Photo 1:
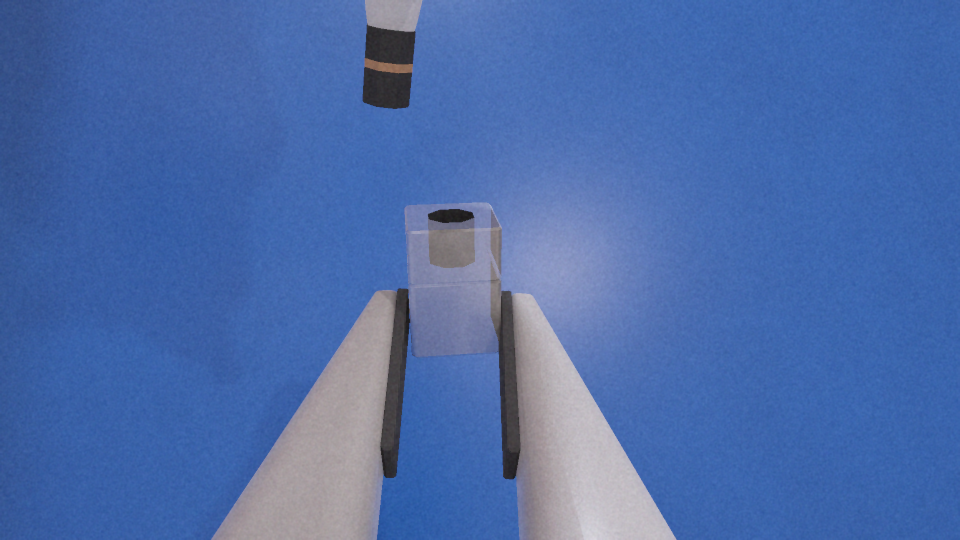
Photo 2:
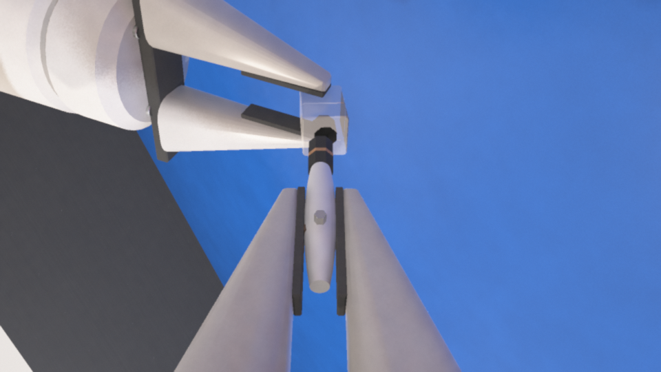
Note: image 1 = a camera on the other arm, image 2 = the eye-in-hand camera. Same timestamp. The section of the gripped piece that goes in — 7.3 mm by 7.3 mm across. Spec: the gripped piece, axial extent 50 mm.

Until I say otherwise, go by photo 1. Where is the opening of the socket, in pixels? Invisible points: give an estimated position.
(450, 215)
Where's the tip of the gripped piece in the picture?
(385, 103)
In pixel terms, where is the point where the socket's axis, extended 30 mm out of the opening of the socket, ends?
(447, 36)
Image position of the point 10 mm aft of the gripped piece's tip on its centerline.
(390, 37)
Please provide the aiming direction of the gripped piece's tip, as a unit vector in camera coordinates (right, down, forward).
[-0.14, 0.89, 0.44]
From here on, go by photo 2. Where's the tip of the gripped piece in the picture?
(320, 144)
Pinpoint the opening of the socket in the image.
(325, 136)
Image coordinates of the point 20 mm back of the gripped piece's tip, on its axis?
(320, 192)
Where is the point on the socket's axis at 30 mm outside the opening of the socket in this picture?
(333, 190)
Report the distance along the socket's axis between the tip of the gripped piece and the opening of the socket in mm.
20.2 mm
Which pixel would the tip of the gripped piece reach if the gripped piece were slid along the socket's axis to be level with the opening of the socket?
(316, 111)
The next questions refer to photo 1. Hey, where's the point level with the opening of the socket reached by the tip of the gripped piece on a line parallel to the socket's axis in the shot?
(392, 223)
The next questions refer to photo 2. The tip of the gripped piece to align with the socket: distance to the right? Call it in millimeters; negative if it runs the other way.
1.9
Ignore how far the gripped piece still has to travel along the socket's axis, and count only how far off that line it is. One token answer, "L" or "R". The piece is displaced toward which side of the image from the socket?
L
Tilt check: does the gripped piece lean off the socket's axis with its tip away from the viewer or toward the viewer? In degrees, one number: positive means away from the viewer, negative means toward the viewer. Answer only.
-6.9
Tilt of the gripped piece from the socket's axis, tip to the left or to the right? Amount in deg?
right, 5.7°
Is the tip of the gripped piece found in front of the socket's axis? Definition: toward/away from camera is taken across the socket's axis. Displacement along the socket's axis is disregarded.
yes
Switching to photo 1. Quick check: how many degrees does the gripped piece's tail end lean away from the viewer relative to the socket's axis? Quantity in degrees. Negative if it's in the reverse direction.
-4.4
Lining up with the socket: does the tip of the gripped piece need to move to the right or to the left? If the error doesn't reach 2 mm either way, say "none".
right
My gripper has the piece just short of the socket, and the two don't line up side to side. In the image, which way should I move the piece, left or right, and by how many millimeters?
Right, 10.2 mm
